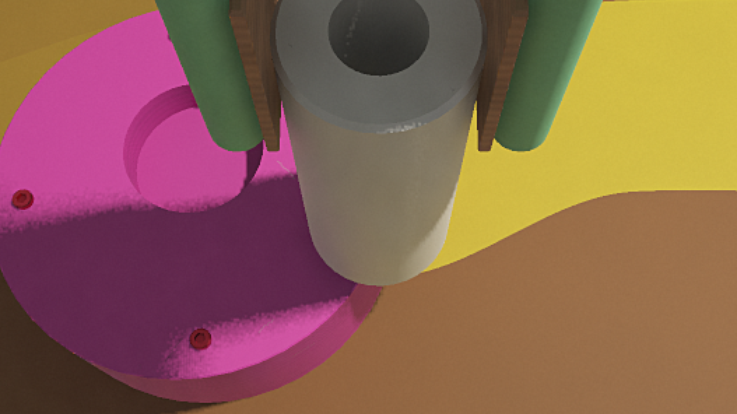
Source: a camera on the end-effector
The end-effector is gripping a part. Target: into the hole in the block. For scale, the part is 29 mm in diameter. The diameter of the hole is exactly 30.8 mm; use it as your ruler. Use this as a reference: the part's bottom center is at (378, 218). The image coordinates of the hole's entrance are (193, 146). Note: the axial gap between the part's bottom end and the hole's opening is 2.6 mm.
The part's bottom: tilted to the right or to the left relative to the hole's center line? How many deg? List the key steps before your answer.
Bottom at (378, 218)
50 mm back along its center line: (378, 106)
If it were straight, that would be at (367, 102)
The difference has a component of 9.2 px to the right
At about 6.44 px/mm, that's 9.2 / 6.44 = 1.4 mm
Its rear end leans asin(1.4 / 50) = 2° that way, so its bottom points to the left
Answer: 2 degrees left
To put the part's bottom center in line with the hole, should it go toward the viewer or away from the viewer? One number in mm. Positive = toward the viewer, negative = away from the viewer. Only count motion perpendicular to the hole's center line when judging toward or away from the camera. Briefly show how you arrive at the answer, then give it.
Bottom at (378, 218), hole at (193, 146)
Gap along the axis ≈ 2.6 mm
Pushed straight in, it lands at (379, 223)
Its miss has a component of 130.9 px toward the viewer
Scale that way ≈ 4.29 px/mm
Offset = 130.9 / 4.29 = 30.5 mm
Answer: -30.5
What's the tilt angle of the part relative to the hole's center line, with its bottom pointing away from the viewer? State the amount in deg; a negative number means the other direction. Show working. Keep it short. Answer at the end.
If it were straight, the part would be seen about 21° from end-on
It's seen about 20° from end-on
Its rear end leans 21 - 20 = 1° toward the viewer, so its bottom points away from the viewer
Answer: 1
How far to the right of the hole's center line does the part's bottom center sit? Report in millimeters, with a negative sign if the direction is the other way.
32.3
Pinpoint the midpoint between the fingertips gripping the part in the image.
(378, 88)
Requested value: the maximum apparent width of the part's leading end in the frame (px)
139
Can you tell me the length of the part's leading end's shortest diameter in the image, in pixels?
130
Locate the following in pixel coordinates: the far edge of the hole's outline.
(175, 87)
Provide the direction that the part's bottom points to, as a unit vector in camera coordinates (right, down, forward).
[0.00, 0.30, 0.96]
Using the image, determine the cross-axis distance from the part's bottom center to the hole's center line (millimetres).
44.4
